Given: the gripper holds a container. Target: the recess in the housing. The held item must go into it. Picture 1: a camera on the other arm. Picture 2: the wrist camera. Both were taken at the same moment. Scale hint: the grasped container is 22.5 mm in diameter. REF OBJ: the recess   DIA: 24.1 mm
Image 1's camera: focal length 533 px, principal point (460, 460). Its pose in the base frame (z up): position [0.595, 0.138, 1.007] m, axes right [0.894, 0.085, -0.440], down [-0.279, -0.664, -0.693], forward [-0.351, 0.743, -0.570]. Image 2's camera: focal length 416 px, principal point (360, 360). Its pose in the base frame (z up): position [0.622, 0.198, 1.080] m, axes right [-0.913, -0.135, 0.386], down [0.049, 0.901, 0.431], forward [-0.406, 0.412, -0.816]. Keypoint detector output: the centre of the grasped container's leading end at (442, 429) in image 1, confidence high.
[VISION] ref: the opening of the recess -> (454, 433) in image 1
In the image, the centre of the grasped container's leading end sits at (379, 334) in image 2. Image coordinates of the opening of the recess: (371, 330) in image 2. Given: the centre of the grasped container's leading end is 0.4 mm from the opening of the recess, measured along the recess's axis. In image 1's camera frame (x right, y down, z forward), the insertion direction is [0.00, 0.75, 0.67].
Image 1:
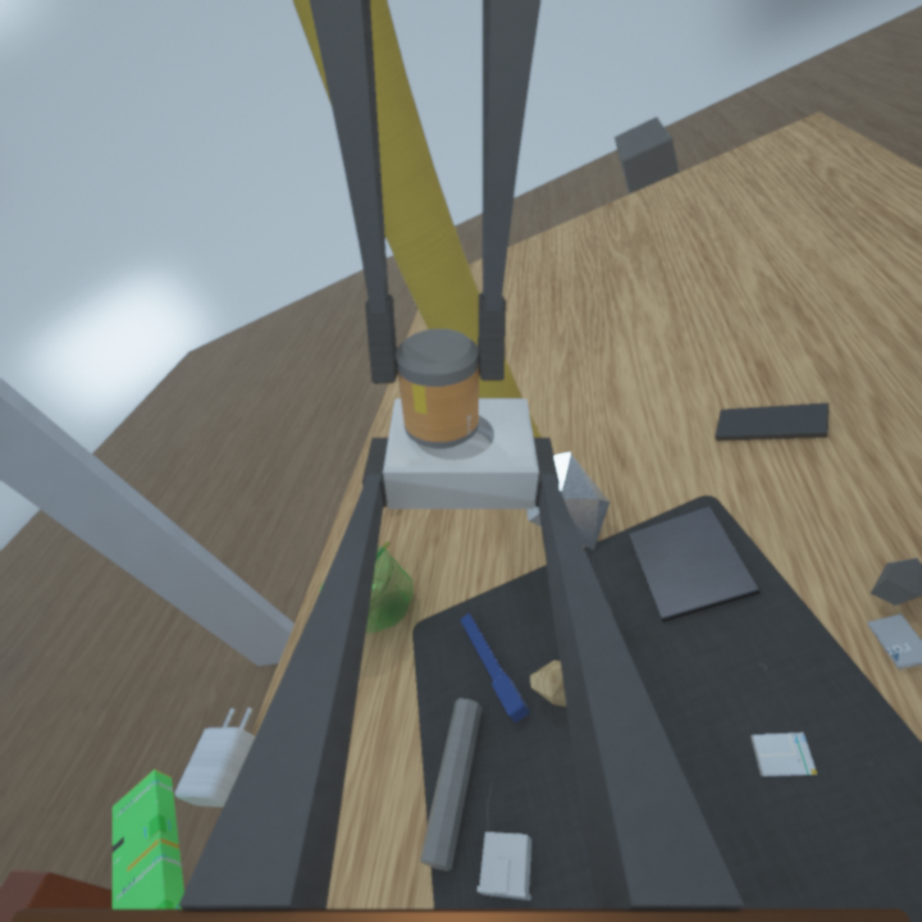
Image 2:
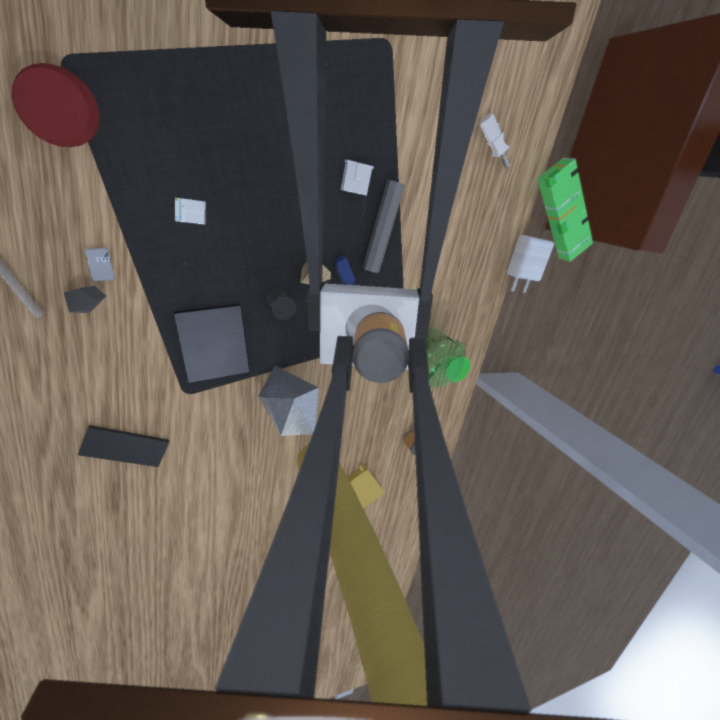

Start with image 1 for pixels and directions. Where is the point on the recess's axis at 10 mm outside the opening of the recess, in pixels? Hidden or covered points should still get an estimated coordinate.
(454, 406)
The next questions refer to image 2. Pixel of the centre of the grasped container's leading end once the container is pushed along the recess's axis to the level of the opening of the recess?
(379, 333)
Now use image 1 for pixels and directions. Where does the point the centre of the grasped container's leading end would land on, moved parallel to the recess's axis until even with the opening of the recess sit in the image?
(442, 430)
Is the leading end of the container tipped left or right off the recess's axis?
Right
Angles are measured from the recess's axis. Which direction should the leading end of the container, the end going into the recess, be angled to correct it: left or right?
left
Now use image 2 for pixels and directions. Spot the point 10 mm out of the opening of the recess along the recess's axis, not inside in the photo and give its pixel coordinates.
(371, 337)
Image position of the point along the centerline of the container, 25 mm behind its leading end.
(380, 356)
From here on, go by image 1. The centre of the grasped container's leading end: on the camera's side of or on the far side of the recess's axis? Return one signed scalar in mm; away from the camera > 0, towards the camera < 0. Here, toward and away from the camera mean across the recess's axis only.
1.7
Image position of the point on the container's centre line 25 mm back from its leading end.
(437, 356)
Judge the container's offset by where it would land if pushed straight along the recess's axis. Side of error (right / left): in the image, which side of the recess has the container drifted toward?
Left
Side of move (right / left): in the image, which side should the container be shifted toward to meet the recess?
Right
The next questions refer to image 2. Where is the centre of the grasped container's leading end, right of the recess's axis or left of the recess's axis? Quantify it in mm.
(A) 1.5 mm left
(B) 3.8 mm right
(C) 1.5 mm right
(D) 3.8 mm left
B
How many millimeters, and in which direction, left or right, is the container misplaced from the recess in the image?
3.8 mm, right
